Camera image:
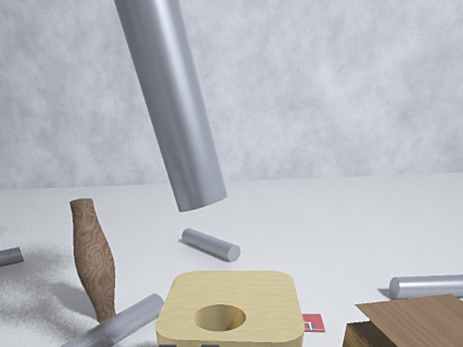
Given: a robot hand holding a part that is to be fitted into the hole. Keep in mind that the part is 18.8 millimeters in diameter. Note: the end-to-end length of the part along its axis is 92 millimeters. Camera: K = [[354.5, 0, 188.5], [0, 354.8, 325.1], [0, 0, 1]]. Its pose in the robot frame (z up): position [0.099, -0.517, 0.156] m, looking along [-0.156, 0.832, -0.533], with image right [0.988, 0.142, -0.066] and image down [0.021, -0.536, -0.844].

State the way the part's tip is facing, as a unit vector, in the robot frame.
[0.25, -0.08, -0.97]
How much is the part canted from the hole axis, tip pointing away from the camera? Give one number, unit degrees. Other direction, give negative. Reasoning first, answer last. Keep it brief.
If it were straight, the part would be seen about 77° from end-on
It's seen about 83° from end-on
Its rear end leans 83 - 77 = 6° farther from the camera, so its tip points closer to the camera
Final answer: -6
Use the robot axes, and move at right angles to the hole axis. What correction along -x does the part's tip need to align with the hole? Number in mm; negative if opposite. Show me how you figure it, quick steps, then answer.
Move right ≈ 4.8 mm, along [0.99, 0.10, 0.00]
Move farther from the camera ≈ -7.5 mm, along [-0.10, 0.99, 0.00]
x: 4.8 × 0.99 + -7.5 × -0.1 = 5.5 mm
Final answer: -5.5
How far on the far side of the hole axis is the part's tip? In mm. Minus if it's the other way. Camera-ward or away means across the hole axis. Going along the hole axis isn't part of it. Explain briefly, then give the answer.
Tip at (203, 203), hole at (219, 317)
Gap along the axis ≈ 44.4 mm
Pushed straight in, it lands at (207, 308)
Its miss has a component of 9.0 px farther from the camera
Scale that way ≈ 1.19 px/mm
Offset = 9.0 / 1.19 = 7.6 mm
Final answer: 7.6
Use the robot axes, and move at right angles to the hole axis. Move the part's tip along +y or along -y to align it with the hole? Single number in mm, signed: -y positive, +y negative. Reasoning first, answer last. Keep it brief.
Move right ≈ 4.8 mm, along [0.99, 0.10, 0.00]
Move farther from the camera ≈ -7.5 mm, along [-0.10, 0.99, 0.00]
y: 4.8 × 0.1 + -7.5 × 0.99 = -6.9 mm
Final answer: 6.9
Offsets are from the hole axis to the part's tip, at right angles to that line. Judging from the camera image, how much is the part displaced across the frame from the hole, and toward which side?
4.8 mm toward the left
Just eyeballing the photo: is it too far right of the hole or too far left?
It's too far left.
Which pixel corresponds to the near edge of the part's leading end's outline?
(202, 207)
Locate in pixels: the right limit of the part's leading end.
(227, 195)
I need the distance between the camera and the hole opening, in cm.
14.8 cm
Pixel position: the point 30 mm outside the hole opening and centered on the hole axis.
(217, 247)
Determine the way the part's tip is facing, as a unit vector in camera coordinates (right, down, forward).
[0.30, 0.86, 0.41]
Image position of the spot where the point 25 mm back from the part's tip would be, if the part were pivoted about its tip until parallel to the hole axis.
(199, 125)
